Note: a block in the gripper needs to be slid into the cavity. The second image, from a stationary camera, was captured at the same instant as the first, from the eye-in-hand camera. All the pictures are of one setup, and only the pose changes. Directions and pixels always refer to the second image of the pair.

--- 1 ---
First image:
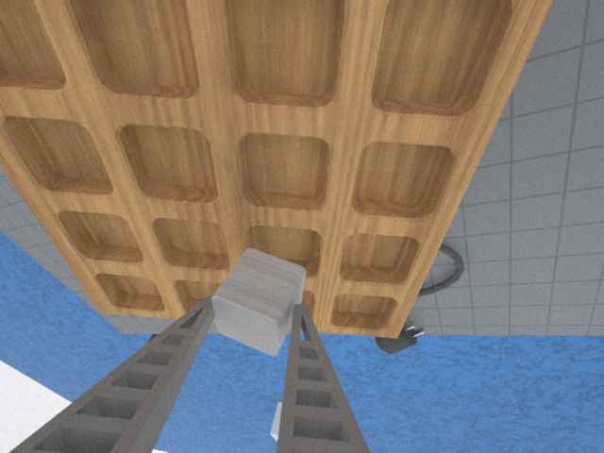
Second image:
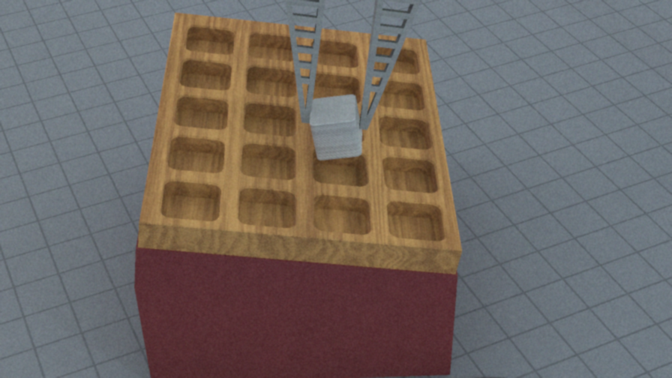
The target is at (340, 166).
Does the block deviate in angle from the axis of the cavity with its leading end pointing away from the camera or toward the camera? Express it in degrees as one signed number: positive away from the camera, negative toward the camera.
2
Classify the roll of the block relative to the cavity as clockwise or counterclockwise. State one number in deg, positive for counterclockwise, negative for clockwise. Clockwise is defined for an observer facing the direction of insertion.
-3
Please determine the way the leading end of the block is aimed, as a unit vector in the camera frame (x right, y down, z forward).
[0.16, 0.76, 0.63]

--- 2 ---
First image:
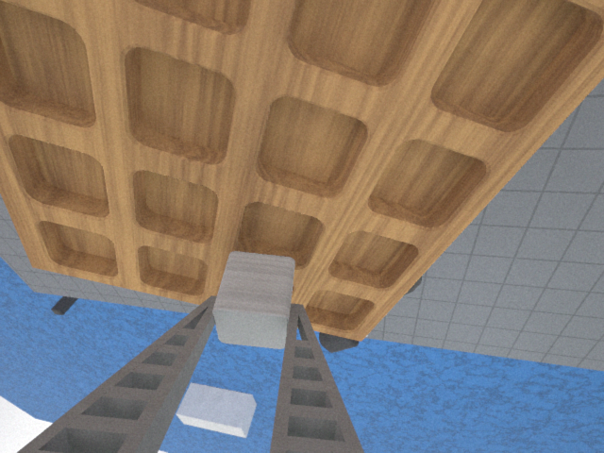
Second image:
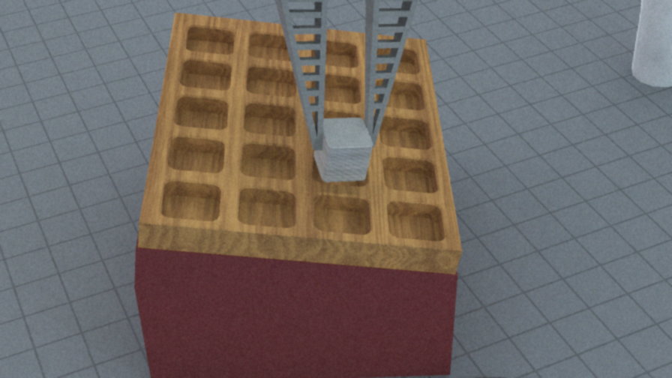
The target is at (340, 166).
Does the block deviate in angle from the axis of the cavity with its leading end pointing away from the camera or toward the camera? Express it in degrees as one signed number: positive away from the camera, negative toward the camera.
2
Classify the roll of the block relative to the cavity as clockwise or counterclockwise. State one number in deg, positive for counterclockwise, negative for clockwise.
12
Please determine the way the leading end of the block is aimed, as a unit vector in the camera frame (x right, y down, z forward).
[-0.15, 0.74, 0.65]

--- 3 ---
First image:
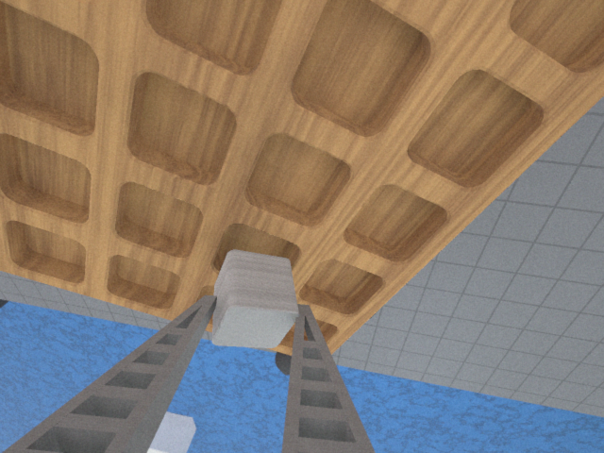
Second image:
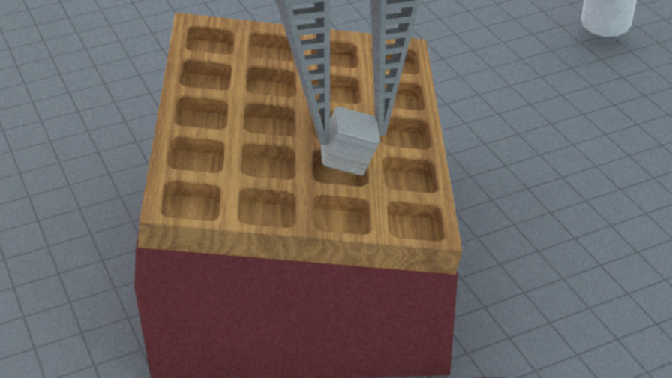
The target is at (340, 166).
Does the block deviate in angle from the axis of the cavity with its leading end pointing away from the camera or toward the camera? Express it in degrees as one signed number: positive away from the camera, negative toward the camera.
-2
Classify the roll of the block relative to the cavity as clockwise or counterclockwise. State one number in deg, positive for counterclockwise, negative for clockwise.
2
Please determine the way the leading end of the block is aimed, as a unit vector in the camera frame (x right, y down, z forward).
[-0.35, 0.74, 0.58]

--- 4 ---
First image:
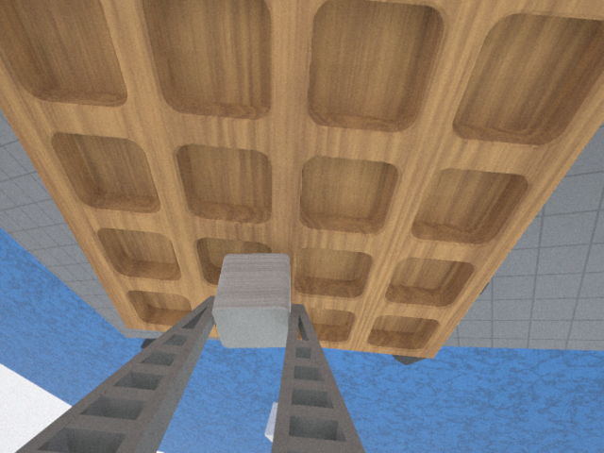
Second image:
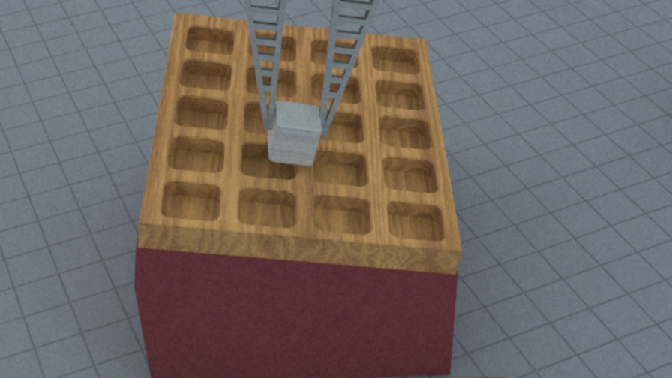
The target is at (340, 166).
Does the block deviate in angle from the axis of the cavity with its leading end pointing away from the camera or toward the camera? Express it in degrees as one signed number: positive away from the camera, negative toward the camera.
-2
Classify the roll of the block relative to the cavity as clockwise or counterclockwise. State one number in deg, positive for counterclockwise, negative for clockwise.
4
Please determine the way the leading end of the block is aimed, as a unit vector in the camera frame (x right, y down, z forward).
[-0.22, 0.77, 0.59]
